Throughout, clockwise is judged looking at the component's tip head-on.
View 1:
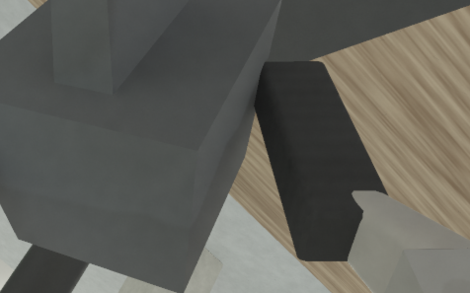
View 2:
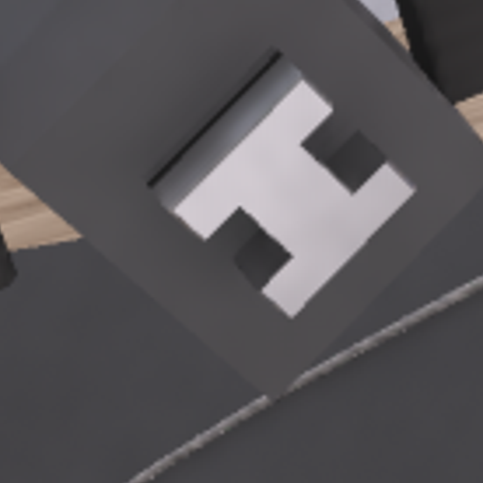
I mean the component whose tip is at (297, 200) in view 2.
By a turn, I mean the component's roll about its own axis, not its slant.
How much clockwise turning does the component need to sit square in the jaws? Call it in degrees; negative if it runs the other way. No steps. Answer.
24.8

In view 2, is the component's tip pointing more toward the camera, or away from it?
toward
